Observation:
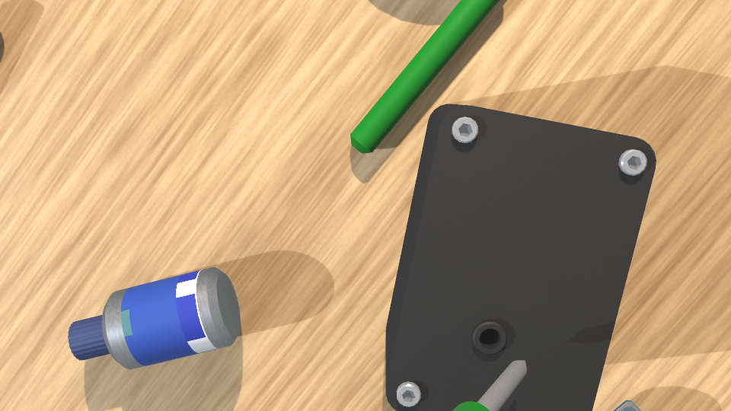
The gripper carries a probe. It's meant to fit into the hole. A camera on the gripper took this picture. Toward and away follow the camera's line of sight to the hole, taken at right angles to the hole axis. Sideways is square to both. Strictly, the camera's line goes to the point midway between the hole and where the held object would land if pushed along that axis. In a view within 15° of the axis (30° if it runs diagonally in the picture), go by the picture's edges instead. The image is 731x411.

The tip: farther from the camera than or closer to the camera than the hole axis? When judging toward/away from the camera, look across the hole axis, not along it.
farther
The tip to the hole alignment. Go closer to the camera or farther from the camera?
closer
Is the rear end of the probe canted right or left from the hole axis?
left
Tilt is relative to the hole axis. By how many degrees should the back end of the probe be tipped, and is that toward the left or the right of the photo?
20°, toward the right.
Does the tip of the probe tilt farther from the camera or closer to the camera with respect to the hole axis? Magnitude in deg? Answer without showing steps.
farther, 15°
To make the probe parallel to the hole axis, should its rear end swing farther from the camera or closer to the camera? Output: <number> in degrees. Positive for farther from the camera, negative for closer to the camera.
15
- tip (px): (524, 361)
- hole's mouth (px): (490, 338)
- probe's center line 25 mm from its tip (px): (493, 399)
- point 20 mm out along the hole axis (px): (505, 373)
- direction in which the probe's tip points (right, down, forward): [0.44, -0.08, 0.89]
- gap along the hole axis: 6.4 mm
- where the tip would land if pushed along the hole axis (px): (518, 350)
